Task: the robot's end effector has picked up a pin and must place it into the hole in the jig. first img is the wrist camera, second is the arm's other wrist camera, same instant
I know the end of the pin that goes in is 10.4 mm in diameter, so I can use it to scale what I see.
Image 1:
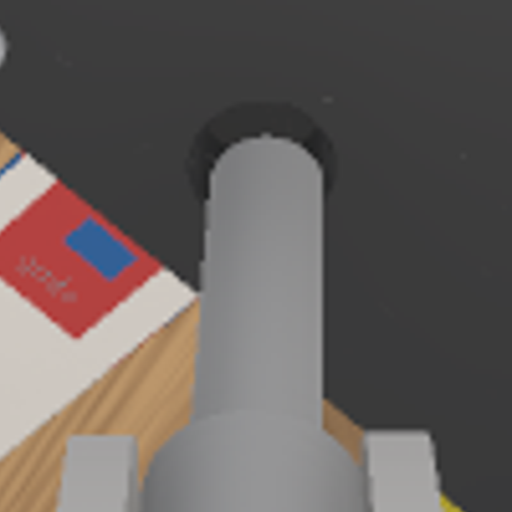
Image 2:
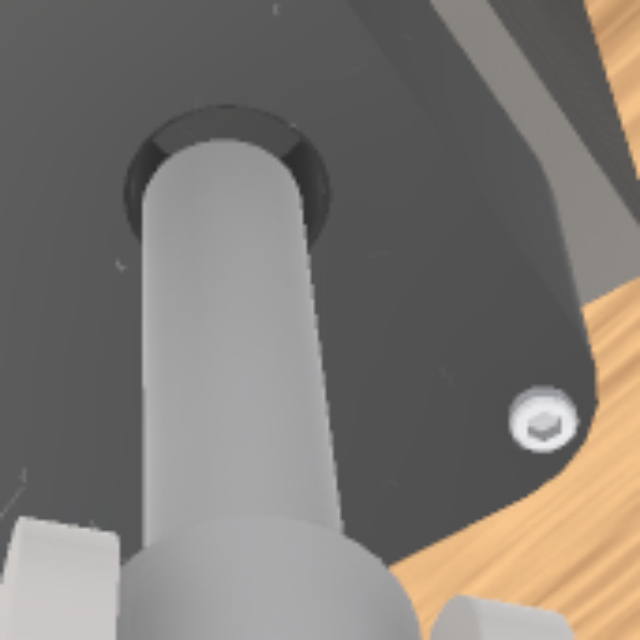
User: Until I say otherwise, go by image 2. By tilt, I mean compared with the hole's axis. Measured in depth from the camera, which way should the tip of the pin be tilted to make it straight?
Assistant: Toward the camera

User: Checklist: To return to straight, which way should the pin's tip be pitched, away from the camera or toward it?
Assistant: The tip should be pitched 2° toward the camera.

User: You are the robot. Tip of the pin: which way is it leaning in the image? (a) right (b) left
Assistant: b

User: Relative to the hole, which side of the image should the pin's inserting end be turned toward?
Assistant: Right

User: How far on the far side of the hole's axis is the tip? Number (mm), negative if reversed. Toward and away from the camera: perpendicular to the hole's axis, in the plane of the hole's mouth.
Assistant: -0.5

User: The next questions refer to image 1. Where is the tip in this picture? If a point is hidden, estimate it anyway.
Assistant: (267, 180)

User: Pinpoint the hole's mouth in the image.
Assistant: (261, 167)

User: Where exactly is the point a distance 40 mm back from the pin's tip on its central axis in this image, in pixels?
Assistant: (254, 459)

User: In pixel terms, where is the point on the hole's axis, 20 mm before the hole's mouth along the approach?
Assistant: (262, 287)

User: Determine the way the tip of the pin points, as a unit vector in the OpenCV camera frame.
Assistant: [0.04, -0.66, 0.75]

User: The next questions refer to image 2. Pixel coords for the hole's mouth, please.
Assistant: (227, 196)

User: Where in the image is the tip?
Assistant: (221, 203)

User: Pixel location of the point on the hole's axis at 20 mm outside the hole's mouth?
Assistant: (228, 373)

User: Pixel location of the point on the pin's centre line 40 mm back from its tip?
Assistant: (247, 599)

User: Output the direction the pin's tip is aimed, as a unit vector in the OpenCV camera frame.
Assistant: [-0.03, -0.38, 0.93]

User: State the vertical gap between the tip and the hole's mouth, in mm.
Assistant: 1.6 mm

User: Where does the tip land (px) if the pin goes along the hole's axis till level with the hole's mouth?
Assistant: (221, 190)

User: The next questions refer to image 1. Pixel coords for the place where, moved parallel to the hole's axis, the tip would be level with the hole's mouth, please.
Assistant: (266, 171)

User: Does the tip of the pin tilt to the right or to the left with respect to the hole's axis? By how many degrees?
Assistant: right, 2°

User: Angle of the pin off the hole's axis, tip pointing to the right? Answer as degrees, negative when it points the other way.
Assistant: 2
